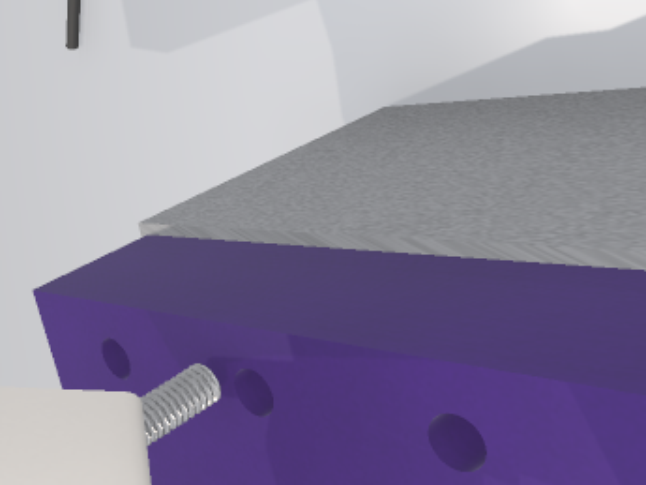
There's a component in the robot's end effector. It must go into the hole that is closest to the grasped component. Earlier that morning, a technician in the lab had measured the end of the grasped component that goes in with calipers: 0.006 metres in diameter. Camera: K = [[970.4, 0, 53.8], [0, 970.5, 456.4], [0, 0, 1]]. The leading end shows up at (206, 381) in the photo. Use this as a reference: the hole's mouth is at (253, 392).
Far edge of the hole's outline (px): (240, 400)
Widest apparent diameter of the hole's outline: 53 px
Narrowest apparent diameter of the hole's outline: 32 px
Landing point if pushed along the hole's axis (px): (215, 377)
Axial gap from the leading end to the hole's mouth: 1.5 mm
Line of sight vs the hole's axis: 54 degrees
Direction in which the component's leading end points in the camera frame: [0.80, -0.50, 0.33]
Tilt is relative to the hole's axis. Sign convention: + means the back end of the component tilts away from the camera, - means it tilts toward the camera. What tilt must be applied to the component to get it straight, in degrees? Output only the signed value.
-5
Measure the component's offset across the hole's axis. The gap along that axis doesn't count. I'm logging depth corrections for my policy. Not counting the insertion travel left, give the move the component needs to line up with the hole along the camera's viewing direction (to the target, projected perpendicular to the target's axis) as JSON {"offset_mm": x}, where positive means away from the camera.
{"offset_mm": -5.6}
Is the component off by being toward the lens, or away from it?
Away from the lens, 5.6 mm.
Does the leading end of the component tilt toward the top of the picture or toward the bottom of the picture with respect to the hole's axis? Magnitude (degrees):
Up, 2 degrees
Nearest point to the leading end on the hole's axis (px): (245, 397)
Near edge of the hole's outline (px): (267, 384)
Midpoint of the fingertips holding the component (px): (49, 481)
